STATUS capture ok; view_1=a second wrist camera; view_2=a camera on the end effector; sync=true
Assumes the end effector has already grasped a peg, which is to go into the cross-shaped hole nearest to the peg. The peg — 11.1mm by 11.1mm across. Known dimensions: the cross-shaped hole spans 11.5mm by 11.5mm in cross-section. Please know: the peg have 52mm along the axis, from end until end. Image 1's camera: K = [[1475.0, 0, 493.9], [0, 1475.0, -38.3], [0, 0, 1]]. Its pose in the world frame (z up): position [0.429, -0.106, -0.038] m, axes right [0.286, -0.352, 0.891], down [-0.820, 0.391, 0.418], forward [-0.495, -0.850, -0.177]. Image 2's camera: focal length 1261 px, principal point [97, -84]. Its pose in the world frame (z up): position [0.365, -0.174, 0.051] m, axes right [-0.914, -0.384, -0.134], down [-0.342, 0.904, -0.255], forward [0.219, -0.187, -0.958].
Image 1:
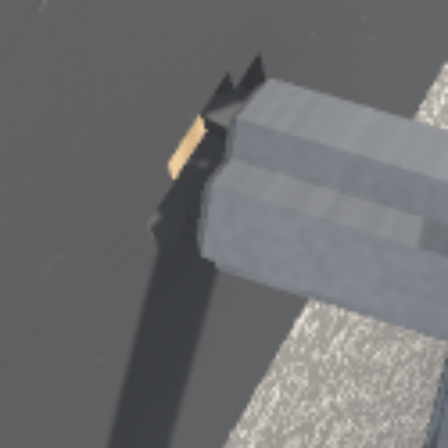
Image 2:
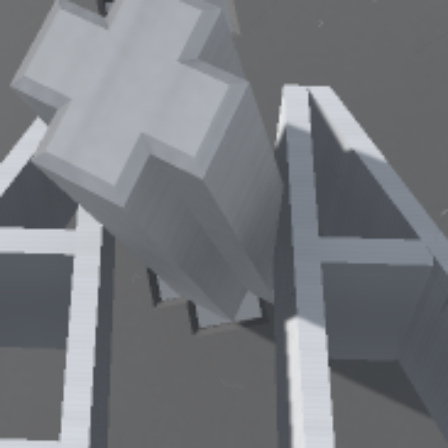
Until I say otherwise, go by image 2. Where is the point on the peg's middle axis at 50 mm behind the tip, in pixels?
[133, 93]

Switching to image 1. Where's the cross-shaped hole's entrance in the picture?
[211, 156]

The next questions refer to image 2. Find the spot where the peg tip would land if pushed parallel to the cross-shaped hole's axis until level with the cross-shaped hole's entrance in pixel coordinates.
[233, 249]

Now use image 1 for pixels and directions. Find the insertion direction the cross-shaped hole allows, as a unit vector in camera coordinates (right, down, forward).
[-0.89, -0.42, 0.18]

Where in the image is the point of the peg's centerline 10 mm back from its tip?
[384, 216]

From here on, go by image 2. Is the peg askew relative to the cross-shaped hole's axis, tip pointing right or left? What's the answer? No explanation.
right

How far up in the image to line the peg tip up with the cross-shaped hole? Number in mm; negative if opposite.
-0.6

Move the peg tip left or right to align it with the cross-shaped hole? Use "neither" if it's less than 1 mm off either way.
left

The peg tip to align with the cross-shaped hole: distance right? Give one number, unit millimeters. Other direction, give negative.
-1.6

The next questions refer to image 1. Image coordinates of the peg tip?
[233, 170]

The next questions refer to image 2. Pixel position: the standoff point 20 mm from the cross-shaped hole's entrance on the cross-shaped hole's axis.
[204, 256]

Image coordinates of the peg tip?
[233, 249]

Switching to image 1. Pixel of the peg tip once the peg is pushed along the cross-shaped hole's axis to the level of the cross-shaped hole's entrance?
[217, 161]

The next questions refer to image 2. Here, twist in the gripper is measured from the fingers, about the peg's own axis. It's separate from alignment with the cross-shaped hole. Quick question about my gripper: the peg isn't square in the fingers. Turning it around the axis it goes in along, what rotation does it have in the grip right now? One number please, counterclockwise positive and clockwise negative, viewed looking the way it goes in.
-25.8°

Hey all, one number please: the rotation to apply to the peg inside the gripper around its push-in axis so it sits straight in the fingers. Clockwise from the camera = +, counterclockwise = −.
-25.8°

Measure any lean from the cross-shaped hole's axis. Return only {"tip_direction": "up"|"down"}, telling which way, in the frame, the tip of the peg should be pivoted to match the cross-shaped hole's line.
{"tip_direction": "up"}

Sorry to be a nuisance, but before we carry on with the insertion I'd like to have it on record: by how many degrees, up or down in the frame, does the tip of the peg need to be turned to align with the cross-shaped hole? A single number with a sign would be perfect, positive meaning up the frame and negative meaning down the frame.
+8.8°

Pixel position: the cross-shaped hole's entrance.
[216, 256]
